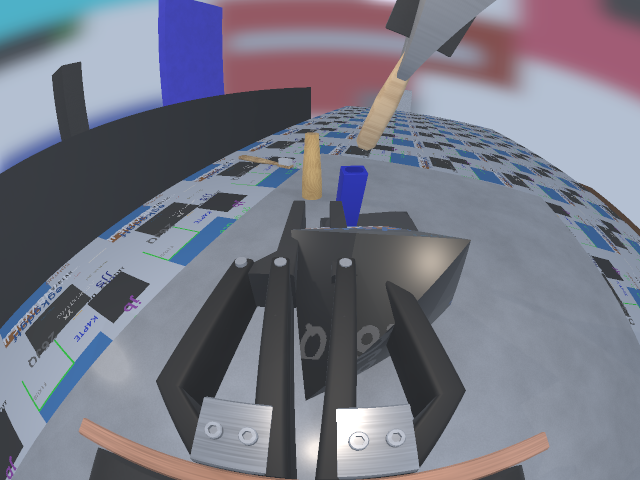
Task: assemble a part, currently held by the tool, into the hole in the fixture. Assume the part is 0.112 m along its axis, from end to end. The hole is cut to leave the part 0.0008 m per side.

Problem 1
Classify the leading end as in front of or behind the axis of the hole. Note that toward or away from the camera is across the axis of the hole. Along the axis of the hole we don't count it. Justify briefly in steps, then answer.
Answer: Leading end at [363, 147], hole at [354, 169]
Gap along the axis ≈ 23.2 mm
Pushed straight in, it lands at [357, 178]
Its miss has a component of 8.3 px toward the viewer
Scale that way ≈ 0.83 px/mm
Offset = 8.3 / 0.83 = 10.0 mm
So: in front
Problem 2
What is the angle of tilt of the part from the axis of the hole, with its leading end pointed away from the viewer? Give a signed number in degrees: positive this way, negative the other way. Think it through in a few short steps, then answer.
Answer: If it were straight, the part would be seen about 63° from end-on
It's seen about 48° from end-on
Its rear end leans 63 - 48 = 15° toward the viewer, so its leading end points away from the viewer
So: +15
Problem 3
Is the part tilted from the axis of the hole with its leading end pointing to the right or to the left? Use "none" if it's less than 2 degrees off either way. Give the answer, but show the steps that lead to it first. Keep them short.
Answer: Leading end at [363, 147]
30 mm back along its center line: [382, 109]
If it were straight, that would be at [371, 100]
The difference has a component of 12.0 px to the right
At about 1.93 px/mm, that's 12.0 / 1.93 = 6.2 mm
Its rear end leans asin(6.2 / 30) = 12° that way, so its leading end points to the left
So: left
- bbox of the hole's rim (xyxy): [344, 166, 363, 172]
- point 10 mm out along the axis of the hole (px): [356, 157]
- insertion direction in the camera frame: [-0.07, 0.65, 0.76]
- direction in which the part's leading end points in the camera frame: [-0.22, 0.38, 0.90]
